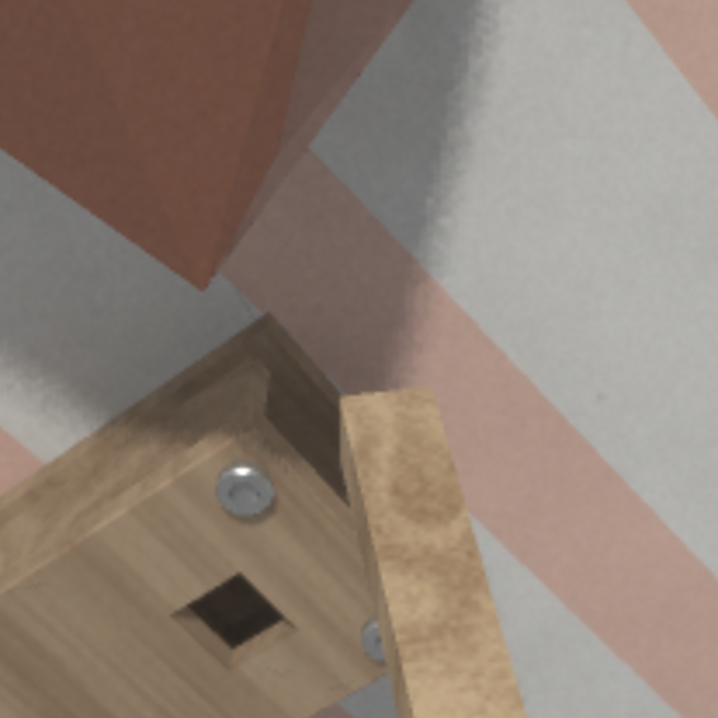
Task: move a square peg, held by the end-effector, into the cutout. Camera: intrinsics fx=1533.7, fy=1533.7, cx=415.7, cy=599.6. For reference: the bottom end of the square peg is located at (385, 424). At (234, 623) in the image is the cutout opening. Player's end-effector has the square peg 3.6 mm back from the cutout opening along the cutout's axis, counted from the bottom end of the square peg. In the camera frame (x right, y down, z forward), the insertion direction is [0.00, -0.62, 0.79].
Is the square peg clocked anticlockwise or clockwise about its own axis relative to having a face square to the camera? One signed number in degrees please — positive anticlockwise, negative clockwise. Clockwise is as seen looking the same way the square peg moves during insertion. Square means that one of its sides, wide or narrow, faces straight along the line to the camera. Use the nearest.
-11

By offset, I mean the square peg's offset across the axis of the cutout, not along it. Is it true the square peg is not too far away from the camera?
Yes

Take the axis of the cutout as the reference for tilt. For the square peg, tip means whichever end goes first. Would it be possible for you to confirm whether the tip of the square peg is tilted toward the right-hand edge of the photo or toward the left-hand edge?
It is tilted toward the left-hand edge.

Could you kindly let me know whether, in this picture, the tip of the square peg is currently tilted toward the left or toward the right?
The tip is tilted toward the left.

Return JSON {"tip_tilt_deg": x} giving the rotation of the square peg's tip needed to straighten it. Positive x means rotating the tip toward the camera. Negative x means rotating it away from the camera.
{"tip_tilt_deg": -13}

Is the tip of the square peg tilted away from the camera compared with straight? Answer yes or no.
no
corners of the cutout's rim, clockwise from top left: (169, 615), (240, 571), (299, 631), (229, 672)
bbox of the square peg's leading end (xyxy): [339, 385, 431, 461]
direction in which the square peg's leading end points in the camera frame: [-0.19, -0.78, 0.60]
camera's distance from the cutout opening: 18.6 cm
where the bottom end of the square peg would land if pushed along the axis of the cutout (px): (385, 407)
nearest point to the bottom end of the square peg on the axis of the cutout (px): (232, 642)
